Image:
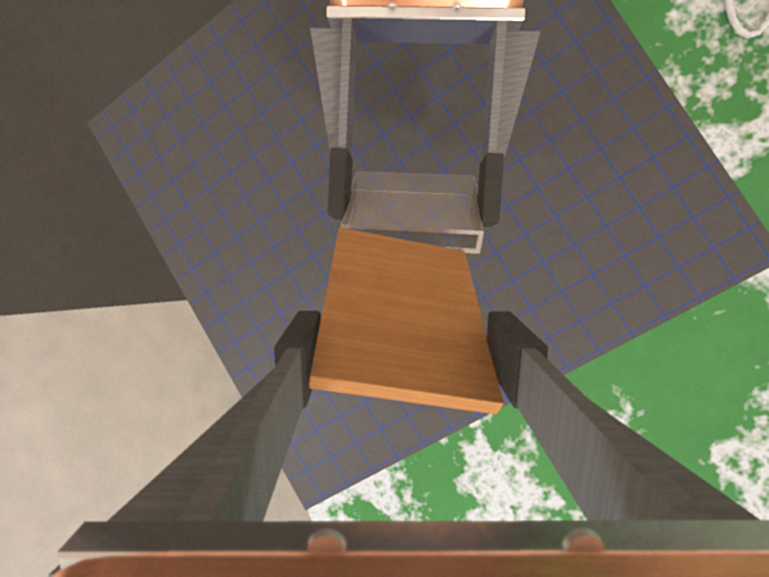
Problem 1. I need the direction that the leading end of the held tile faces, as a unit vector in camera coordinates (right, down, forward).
[0.01, -0.64, 0.77]
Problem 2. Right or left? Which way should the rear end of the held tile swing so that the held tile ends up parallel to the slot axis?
left
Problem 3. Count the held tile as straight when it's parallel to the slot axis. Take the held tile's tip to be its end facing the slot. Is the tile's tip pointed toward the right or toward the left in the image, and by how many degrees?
Toward the left, 4°
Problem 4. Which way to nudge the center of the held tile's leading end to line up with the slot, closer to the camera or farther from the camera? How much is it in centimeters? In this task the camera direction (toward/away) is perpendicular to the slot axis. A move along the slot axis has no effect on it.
closer, 0.12 cm
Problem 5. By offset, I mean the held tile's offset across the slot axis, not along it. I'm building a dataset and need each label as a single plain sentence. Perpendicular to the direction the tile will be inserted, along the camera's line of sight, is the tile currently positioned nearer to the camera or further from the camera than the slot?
It is positioned further from the camera.
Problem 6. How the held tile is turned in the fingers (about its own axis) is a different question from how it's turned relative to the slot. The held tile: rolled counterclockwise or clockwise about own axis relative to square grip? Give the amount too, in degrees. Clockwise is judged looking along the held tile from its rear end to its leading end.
clockwise, 12°
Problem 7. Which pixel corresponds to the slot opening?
(410, 239)
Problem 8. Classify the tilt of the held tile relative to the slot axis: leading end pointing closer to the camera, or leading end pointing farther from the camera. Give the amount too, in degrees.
0°
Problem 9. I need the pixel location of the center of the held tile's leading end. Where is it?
(401, 244)
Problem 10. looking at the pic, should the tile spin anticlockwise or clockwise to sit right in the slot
anticlockwise
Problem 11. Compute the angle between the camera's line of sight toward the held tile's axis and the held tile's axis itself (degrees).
33°
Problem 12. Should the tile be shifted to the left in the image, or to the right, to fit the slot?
It should be shifted to the right.
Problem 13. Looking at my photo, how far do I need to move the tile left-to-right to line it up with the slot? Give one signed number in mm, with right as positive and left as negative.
+4.7 mm
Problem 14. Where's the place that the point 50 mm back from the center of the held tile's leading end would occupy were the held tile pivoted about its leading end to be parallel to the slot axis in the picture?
(395, 306)
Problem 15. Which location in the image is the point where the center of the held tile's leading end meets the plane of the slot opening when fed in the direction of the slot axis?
(402, 240)
